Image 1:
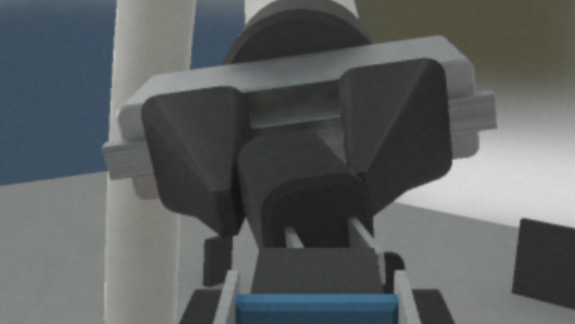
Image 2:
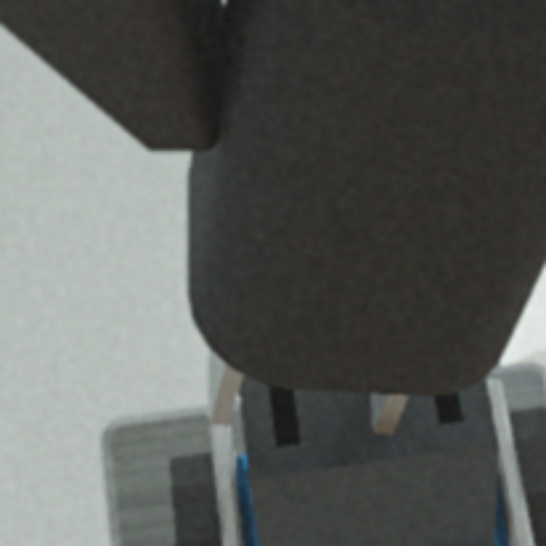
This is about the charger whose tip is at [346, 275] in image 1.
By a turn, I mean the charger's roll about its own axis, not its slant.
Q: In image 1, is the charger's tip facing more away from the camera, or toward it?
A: toward
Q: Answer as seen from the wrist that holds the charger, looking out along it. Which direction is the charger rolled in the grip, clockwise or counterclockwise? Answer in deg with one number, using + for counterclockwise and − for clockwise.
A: +3
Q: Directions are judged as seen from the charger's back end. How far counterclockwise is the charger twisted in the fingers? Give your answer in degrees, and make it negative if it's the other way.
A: +3
